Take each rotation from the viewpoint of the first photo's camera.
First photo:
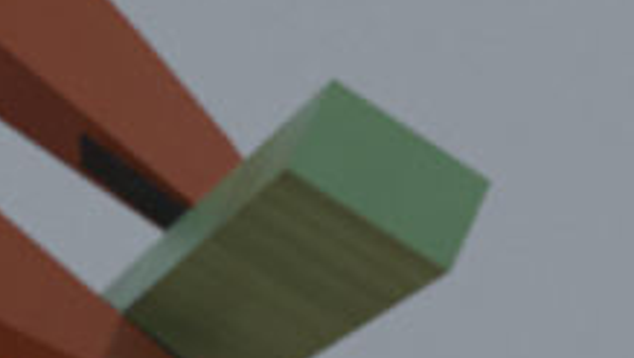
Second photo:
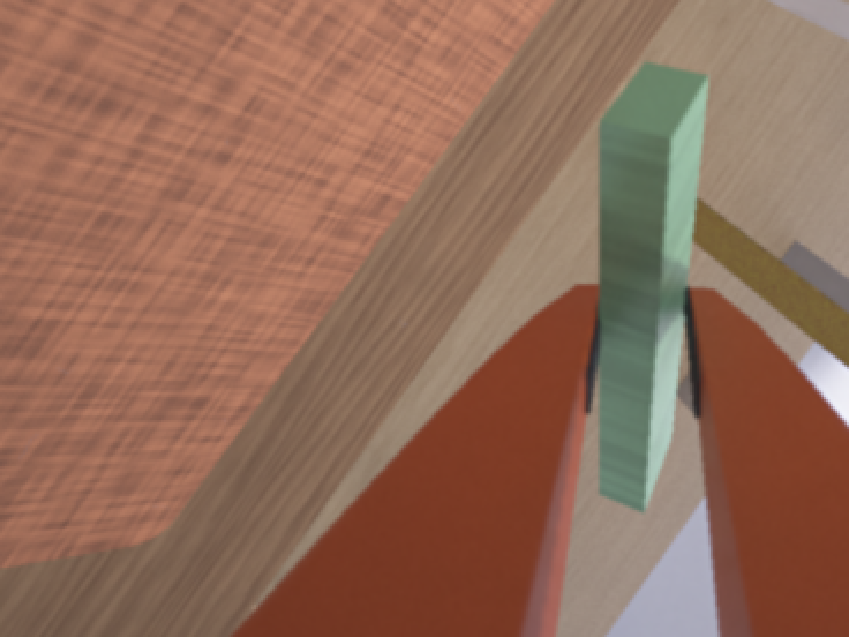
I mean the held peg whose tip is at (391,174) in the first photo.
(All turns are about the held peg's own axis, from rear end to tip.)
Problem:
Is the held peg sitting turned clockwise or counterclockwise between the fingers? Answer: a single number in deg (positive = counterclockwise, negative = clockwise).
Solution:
19.3
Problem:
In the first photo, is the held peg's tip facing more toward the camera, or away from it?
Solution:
Toward
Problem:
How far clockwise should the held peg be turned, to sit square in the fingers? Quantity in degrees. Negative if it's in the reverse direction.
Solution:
19.3
